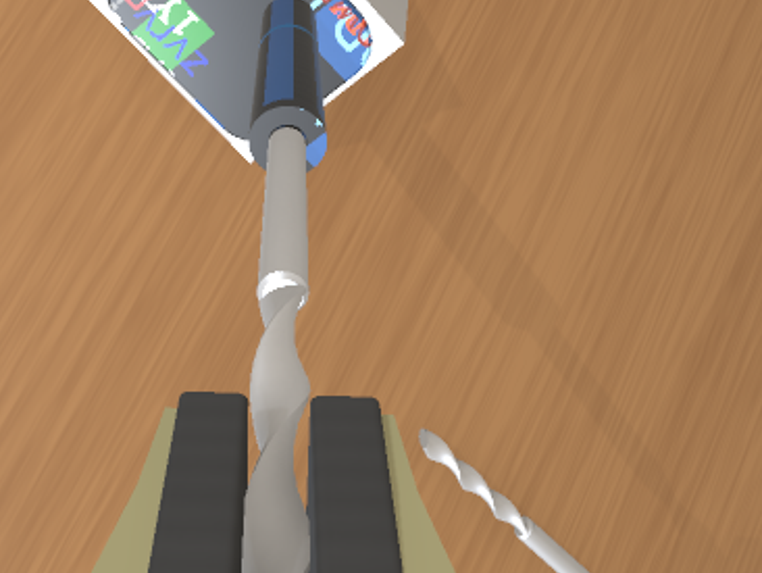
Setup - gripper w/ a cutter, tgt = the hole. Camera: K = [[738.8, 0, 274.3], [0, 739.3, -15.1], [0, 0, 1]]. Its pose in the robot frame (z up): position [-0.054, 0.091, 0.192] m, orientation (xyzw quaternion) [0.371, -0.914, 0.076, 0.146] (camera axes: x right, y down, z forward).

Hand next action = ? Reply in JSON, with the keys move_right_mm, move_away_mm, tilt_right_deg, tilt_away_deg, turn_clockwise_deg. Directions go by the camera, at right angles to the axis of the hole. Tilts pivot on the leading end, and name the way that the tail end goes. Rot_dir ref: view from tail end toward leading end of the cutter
{"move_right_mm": 0.1, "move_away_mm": 0.0, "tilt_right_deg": 0, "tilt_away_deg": 0, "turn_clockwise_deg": 0}
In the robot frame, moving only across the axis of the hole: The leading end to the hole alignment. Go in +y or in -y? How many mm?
0.1 mm -y
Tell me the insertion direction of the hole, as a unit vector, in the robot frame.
[-0.01, -0.46, -0.89]
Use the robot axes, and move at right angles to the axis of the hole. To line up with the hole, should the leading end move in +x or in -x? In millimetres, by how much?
0.1 mm -x
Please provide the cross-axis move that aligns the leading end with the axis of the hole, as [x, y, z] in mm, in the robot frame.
[-0.1, -0.1, 0.0]
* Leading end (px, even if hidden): (287, 142)
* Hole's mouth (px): (287, 141)
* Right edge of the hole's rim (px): (306, 142)
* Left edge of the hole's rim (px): (268, 141)
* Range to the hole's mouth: 12.7 cm
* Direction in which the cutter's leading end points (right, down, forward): [0.03, -0.29, 0.96]
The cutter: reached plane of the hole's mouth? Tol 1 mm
Yes
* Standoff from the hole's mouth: 0.2 mm
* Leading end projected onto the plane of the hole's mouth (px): (287, 141)
